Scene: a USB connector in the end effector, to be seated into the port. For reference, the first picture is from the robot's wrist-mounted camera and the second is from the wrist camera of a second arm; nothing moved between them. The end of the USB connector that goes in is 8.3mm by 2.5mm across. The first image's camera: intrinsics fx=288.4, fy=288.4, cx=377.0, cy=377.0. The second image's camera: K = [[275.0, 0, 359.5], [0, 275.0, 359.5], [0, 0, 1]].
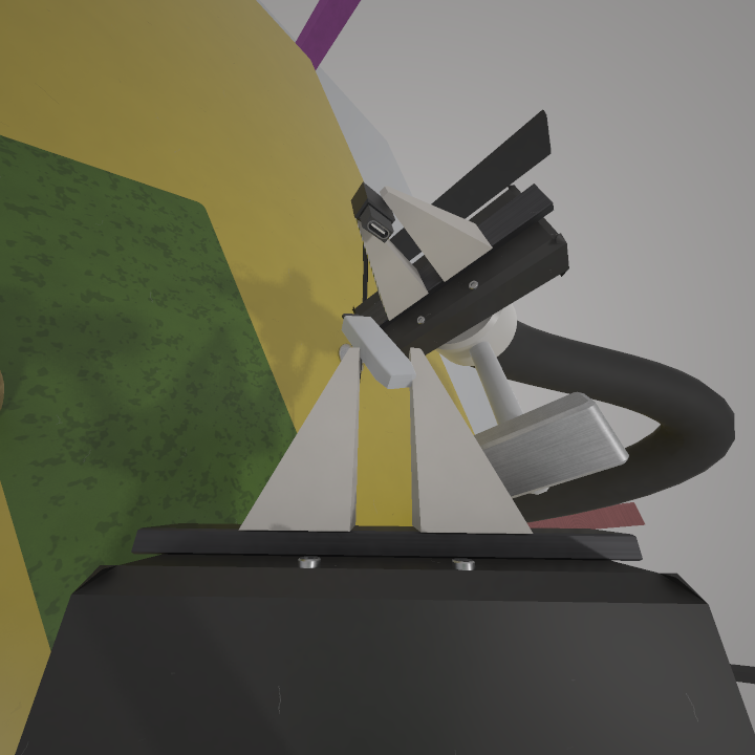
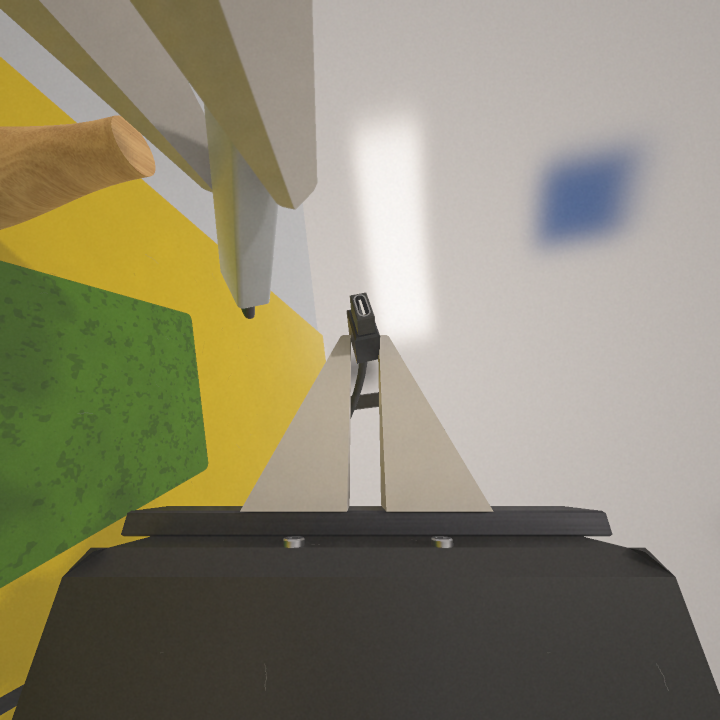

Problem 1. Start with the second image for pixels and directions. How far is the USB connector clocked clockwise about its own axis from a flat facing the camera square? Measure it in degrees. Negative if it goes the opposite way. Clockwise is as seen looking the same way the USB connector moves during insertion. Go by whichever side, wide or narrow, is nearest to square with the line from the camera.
-20
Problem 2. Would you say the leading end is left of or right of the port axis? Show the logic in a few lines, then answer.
Leading end at (245, 307), port at (361, 305)
Gap along the axis ≈ 14.9 mm
Pushed straight in, it lands at (264, 341)
Its miss has a component of 103.7 px left
Scale that way ≈ 3.19 px/mm
Offset = 103.7 / 3.19 = 32.5 mm
So: Left
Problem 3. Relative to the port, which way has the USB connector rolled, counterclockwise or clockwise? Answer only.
Counterclockwise
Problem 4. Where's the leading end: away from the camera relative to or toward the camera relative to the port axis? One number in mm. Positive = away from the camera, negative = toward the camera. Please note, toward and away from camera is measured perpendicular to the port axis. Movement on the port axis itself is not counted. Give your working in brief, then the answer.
The second image: leading end at (245, 307), port at (361, 305)
The first image: leading end at (350, 316), port at (378, 230)
Let g be the gap along the axis, d the offset away from the second image's camera, and s the offset to the right in the second image
s ≈ -32.4 mm
In the second image it looks 0.9 mm out along the axis: 0.7 g + 0.69 d + 0.18 s = 0.9
In the first image it looks 28.4 mm out along the axis: 0.5 g - 0.68 d - 0.54 s = 28.4
Solving: g = 14.7 mm, d = -5.2 mm
So: -5.2
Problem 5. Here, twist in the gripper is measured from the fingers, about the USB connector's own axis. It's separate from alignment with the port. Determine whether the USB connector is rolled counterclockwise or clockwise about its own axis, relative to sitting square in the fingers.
Clockwise
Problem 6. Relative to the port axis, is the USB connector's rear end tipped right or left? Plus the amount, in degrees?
20° right
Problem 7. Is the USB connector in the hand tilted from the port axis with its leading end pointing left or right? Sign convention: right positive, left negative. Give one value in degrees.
-20
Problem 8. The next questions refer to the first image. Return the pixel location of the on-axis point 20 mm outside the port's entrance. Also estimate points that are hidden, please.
(387, 260)
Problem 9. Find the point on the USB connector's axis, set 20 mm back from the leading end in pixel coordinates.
(368, 339)
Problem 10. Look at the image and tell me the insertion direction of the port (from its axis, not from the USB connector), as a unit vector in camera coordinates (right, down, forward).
[-0.15, -0.82, 0.56]
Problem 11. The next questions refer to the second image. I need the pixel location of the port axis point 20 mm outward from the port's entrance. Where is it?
(359, 252)
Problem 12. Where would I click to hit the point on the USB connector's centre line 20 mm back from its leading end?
(244, 240)
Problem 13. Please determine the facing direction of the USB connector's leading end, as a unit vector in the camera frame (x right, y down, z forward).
[-0.33, 0.51, 0.79]
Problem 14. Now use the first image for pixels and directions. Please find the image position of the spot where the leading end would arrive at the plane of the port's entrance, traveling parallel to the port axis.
(347, 294)
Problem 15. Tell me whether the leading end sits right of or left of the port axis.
Left
